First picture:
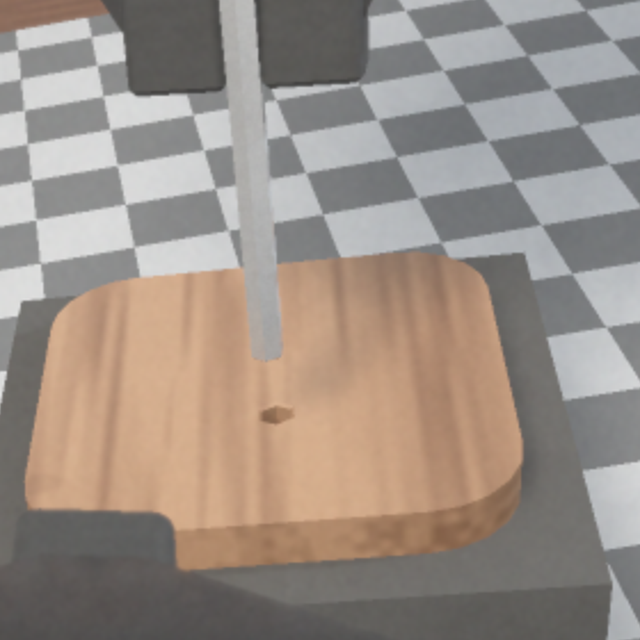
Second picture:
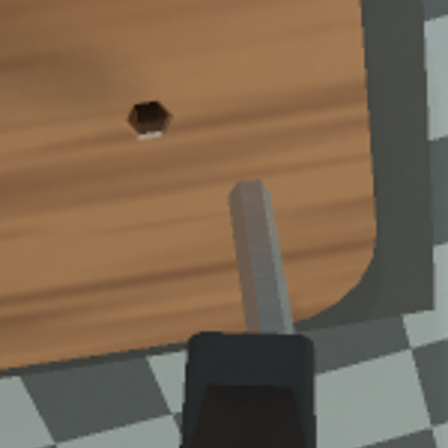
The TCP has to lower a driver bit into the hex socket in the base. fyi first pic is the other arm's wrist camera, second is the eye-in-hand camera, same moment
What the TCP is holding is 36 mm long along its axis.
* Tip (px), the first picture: [267, 354]
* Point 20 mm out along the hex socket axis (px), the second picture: [167, 284]
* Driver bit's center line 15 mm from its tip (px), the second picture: [270, 331]

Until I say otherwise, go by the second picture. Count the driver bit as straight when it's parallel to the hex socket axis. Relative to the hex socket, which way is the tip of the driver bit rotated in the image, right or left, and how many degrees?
Right, 2 degrees
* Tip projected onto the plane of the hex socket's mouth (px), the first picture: [276, 452]
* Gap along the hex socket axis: 11.2 mm
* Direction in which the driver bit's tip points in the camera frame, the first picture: [0.14, 0.74, 0.65]
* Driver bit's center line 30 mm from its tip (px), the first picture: [240, 26]
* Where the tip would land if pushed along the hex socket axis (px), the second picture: [231, 108]

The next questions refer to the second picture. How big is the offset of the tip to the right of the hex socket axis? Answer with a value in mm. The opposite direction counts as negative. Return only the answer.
6.8
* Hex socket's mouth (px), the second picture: [147, 120]
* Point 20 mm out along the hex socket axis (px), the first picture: [260, 232]
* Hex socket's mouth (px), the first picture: [276, 412]
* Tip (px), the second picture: [248, 193]

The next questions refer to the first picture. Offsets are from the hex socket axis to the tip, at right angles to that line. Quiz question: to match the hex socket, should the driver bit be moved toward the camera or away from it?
Away from it
